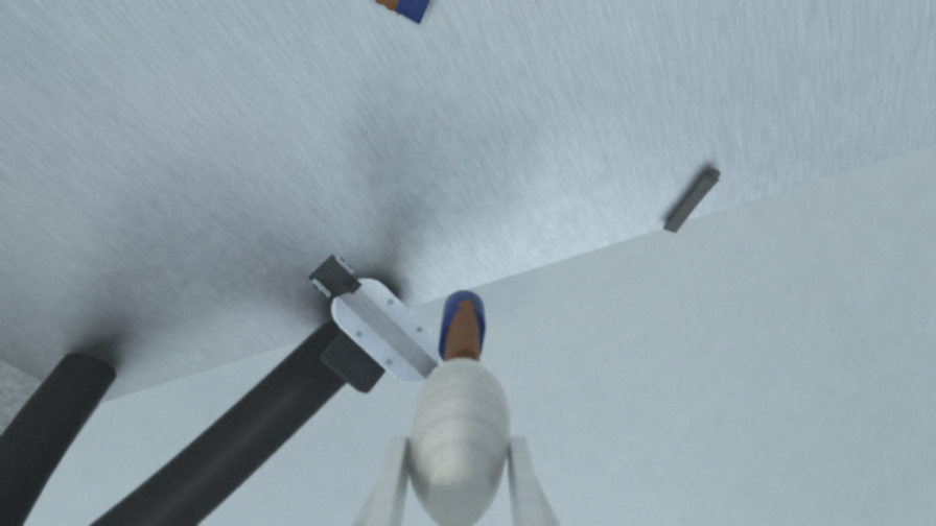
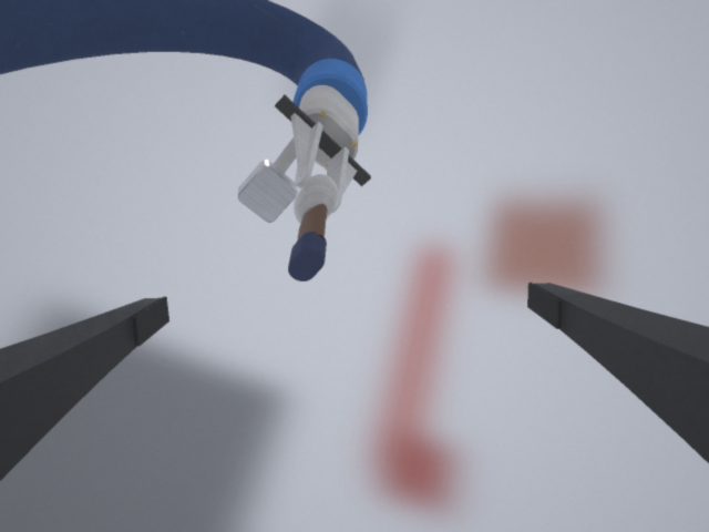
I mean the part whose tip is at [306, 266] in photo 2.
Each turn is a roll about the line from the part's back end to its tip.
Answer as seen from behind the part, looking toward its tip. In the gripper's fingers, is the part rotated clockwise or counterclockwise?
Clockwise
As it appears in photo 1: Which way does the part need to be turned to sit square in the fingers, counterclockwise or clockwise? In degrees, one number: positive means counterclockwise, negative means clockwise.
9
